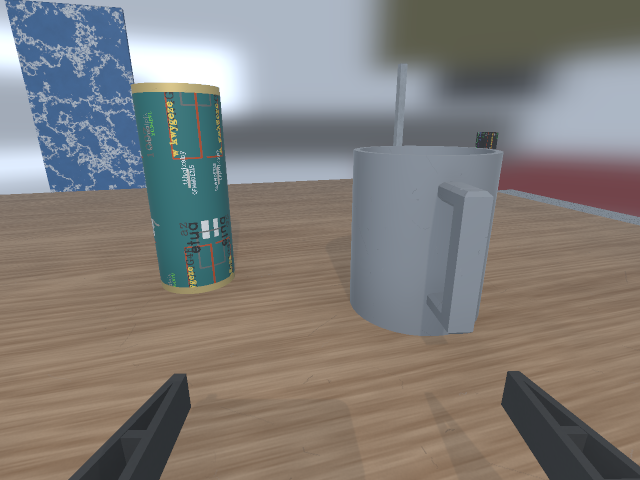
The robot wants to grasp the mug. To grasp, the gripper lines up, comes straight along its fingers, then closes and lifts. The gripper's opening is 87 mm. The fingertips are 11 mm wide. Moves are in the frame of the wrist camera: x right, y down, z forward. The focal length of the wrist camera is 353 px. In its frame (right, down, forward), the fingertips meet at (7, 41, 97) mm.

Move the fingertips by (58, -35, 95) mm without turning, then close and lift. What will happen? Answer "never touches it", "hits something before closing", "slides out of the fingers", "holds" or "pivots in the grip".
holds

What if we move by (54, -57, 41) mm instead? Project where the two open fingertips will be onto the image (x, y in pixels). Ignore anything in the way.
(366, 200) and (588, 199)

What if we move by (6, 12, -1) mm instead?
(209, 434) and (526, 431)

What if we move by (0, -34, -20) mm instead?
(155, 273) and (550, 271)

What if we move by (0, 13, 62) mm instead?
(239, 359) and (432, 358)

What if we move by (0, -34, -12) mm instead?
(170, 271) and (529, 269)

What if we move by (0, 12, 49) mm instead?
(233, 368) and (442, 366)

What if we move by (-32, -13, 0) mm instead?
(74, 343) and (390, 341)

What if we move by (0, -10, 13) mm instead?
(203, 341) and (483, 339)
